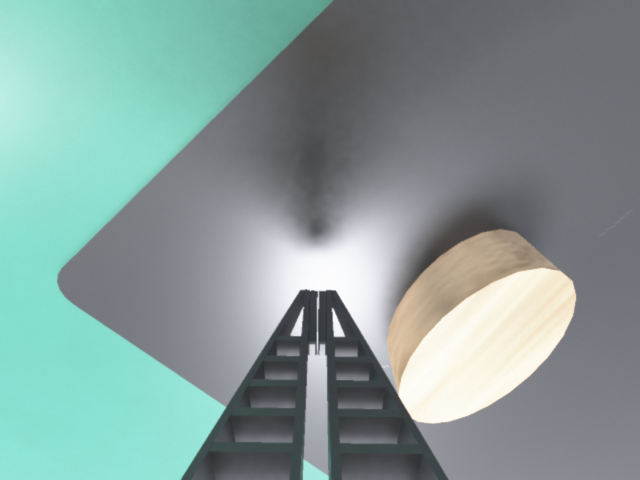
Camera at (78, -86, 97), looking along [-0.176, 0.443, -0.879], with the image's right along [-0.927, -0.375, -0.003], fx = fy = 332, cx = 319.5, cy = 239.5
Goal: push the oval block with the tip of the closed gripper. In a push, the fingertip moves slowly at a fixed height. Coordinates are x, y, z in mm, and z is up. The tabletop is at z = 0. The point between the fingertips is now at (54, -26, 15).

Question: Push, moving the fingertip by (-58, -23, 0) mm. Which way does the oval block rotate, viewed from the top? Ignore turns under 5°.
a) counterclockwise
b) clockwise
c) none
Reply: b
